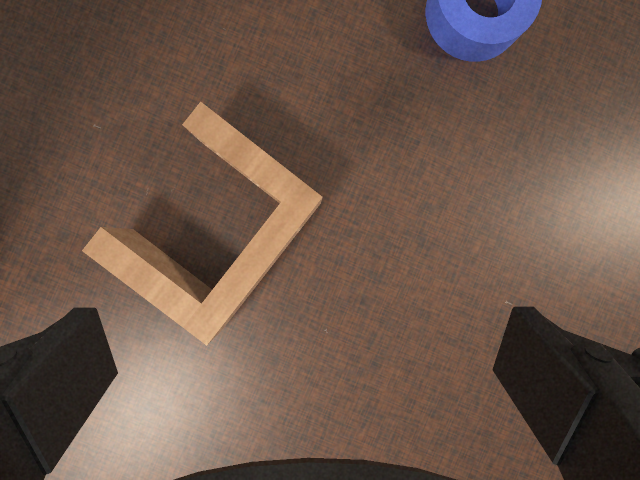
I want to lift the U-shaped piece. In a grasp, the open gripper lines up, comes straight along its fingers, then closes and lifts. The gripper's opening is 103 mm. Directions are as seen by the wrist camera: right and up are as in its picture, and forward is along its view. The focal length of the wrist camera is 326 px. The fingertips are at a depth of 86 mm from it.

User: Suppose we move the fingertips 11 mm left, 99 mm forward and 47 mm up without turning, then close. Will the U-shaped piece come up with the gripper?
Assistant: Yes.
